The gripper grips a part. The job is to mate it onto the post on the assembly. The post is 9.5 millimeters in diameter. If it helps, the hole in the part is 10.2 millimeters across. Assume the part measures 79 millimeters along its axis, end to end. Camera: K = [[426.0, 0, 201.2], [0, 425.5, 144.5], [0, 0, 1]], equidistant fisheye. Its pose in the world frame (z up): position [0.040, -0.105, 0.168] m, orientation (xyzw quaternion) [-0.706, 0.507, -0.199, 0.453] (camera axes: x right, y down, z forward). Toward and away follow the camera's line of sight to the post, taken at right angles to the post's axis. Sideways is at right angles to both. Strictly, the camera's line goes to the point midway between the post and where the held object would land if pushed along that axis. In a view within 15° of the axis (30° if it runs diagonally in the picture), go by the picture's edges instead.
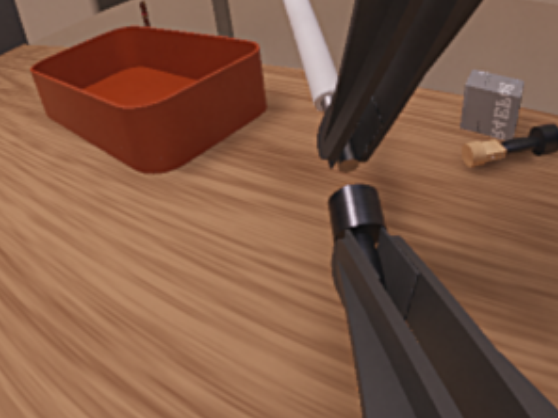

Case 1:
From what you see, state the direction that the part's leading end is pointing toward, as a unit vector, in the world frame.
[0.90, 0.31, 0.29]
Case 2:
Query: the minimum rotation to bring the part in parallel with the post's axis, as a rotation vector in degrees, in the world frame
[0, -2, 2]
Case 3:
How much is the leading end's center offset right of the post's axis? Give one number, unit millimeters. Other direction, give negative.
-1.7
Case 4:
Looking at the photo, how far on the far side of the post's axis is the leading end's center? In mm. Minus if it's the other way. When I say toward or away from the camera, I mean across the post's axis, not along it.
-2.1
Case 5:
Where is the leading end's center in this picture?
[353, 198]
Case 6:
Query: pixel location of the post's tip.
[348, 166]
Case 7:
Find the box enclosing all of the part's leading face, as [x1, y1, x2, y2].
[327, 183, 378, 212]
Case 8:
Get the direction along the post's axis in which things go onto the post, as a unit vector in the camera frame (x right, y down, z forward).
[-0.01, -0.76, 0.65]
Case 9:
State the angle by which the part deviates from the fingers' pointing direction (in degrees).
32
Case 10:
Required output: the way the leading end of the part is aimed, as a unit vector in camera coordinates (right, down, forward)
[0.03, -0.75, 0.66]
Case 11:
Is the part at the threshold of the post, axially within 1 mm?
No
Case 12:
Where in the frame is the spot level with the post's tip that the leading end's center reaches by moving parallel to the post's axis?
[344, 164]
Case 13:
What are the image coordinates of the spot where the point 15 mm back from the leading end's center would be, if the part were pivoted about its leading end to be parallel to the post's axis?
[361, 231]
